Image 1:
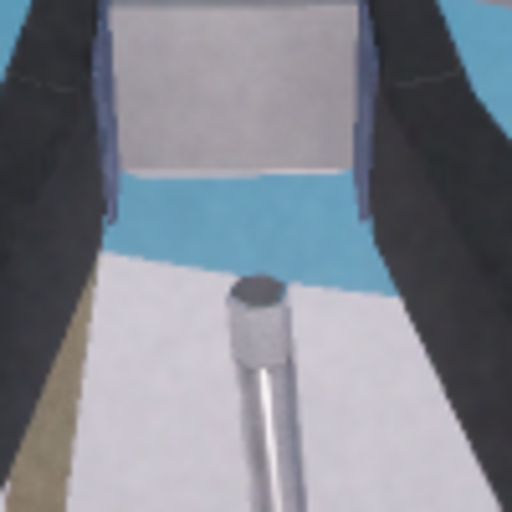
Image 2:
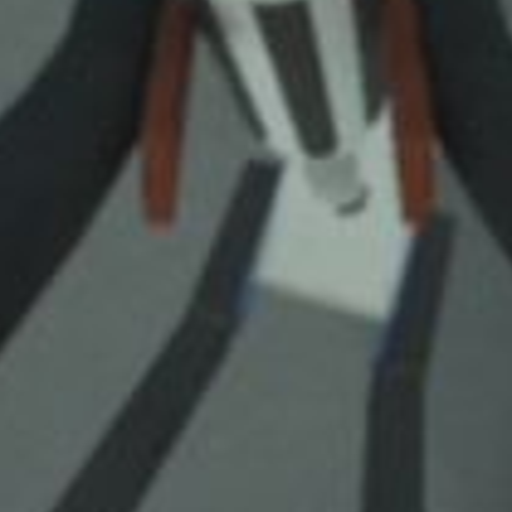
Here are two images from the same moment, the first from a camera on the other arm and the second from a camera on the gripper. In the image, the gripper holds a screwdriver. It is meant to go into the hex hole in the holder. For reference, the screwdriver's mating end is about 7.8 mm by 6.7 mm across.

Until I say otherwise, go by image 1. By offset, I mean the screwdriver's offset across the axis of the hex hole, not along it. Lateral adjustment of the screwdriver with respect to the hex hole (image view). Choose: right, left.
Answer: Left
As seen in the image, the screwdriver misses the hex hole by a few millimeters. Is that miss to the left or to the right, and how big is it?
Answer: To the right, 1 mm
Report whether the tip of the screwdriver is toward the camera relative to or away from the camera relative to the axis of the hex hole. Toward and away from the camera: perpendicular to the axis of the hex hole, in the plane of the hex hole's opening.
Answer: Toward
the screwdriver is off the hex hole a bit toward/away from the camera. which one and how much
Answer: toward, 3 mm
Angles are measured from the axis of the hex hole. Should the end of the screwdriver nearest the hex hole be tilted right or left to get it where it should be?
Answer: right
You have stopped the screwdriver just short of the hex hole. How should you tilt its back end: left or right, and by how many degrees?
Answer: Left, 4°
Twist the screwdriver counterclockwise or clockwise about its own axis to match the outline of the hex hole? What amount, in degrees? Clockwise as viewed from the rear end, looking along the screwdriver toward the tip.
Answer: Clockwise, 17°
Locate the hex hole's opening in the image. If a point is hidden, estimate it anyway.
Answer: (241,103)
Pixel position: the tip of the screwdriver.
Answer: (257,288)
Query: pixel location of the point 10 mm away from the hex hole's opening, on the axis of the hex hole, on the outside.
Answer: (242,178)
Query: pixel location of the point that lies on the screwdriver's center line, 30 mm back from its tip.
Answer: (274,461)
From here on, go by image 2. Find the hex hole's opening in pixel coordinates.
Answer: (346,194)
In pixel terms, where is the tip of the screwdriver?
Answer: (337,185)
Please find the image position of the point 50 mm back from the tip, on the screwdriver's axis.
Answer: (321,123)
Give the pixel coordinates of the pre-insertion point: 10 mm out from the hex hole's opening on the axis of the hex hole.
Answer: (348,184)
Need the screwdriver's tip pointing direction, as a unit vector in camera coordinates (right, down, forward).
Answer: [0.07, 0.26, 0.96]
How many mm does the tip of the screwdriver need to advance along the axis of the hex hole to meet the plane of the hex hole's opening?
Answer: 24 mm
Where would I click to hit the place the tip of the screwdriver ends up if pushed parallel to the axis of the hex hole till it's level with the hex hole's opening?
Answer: (333,208)
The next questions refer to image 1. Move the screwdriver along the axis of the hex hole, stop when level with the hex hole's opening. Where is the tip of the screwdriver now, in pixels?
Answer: (255,115)
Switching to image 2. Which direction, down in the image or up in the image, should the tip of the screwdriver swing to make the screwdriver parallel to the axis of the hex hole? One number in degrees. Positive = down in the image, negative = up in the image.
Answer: 0
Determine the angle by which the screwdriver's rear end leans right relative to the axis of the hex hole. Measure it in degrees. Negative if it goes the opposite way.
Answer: -4
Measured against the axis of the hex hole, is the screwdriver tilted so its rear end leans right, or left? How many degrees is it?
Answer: Left, 4°
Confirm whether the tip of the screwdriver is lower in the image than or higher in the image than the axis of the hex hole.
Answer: Lower
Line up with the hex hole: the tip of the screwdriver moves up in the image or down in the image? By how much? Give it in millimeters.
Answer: Up, 2 mm
